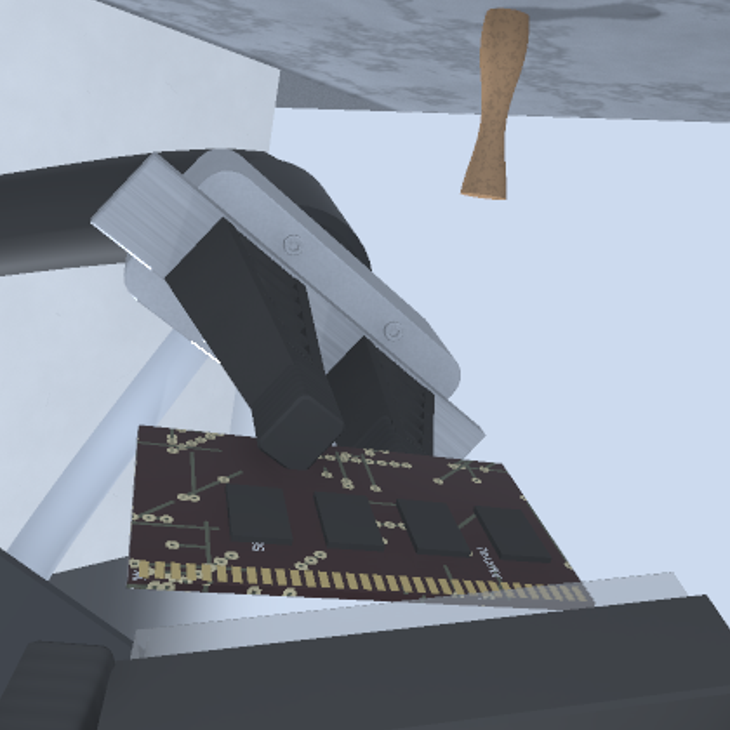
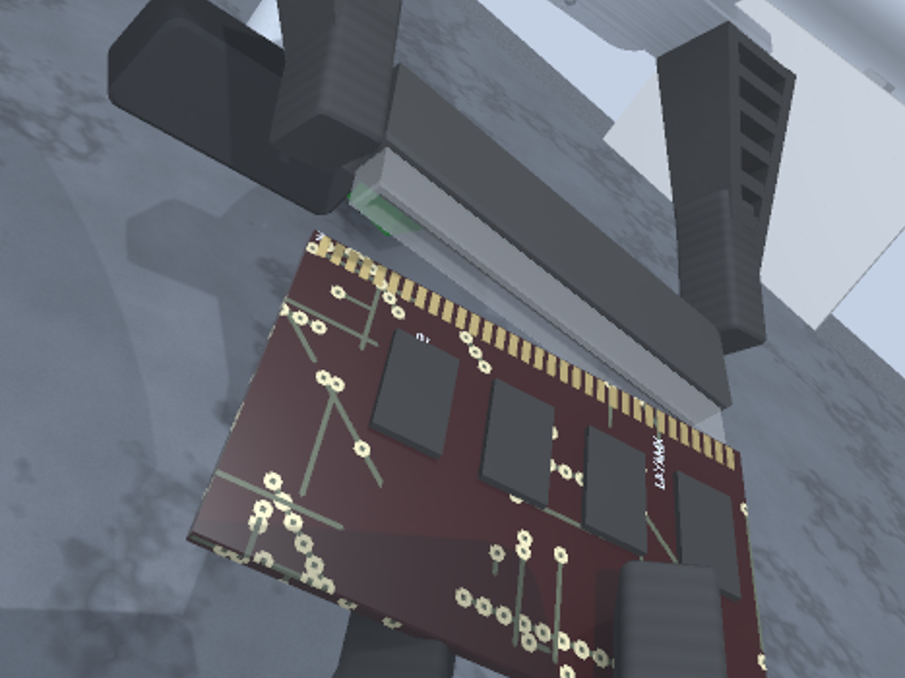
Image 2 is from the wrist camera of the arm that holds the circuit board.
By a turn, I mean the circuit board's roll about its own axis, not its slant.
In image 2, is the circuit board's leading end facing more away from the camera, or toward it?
Away
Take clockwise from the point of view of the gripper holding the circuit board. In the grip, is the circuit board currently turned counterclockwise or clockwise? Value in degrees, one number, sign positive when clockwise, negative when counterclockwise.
31
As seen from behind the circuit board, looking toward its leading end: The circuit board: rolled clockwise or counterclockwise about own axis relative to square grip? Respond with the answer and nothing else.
Clockwise
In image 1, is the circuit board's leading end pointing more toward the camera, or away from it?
Toward
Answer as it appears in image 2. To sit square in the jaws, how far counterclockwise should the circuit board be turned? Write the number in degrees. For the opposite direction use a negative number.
31
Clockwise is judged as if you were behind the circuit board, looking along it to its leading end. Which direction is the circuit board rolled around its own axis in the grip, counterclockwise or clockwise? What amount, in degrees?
31° clockwise
